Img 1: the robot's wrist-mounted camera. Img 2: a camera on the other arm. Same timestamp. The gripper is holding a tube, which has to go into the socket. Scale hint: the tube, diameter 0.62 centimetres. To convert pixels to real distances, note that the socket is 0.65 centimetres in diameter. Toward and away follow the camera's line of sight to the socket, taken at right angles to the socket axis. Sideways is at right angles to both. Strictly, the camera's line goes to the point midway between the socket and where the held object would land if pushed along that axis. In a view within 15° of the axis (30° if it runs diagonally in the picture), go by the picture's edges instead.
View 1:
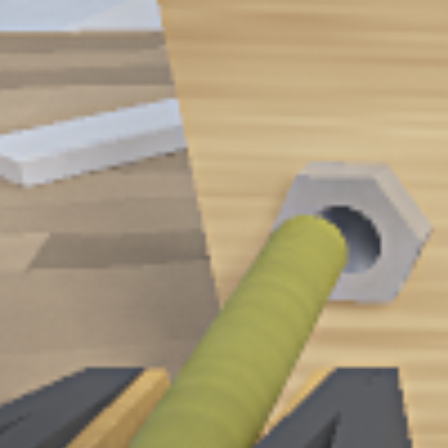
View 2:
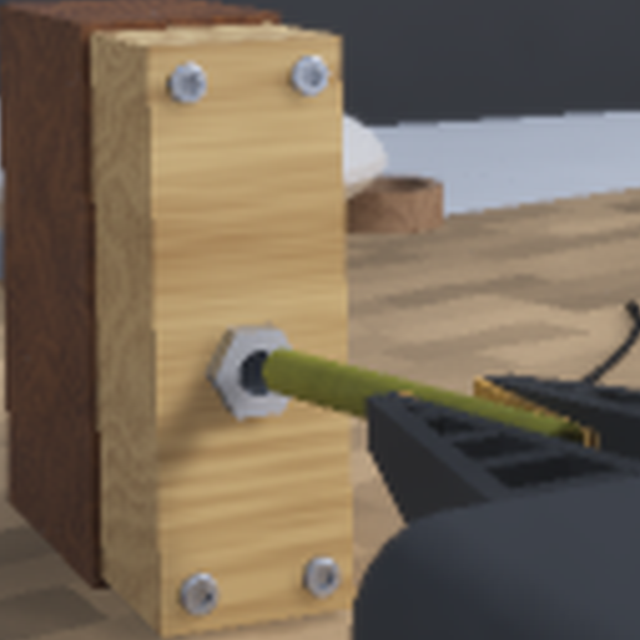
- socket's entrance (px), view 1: (345, 240)
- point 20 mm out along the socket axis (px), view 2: (316, 407)
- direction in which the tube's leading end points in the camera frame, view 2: [-0.48, 0.09, 0.87]
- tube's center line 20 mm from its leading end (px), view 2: (363, 393)
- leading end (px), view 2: (281, 371)
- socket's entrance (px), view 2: (259, 373)
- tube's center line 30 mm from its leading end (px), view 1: (227, 389)
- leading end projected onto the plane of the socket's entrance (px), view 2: (259, 358)

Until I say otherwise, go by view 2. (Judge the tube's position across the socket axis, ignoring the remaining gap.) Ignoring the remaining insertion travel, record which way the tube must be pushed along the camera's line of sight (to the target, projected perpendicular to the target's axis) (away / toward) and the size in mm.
Away, 1.2 mm

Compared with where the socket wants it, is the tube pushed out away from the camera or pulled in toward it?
Pulled in

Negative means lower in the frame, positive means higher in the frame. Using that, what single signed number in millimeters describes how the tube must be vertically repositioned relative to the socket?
-1.8 mm
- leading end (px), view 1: (309, 250)
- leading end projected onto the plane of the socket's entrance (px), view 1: (341, 217)

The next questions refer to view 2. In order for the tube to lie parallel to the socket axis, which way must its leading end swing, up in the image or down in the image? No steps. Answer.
up

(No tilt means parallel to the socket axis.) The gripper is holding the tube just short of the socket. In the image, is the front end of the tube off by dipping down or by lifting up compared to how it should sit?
down

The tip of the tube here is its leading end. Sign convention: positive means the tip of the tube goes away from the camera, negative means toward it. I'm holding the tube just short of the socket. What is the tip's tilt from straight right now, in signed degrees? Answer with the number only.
-6

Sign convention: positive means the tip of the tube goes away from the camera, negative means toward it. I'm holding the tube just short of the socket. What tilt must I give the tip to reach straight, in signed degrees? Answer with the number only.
6
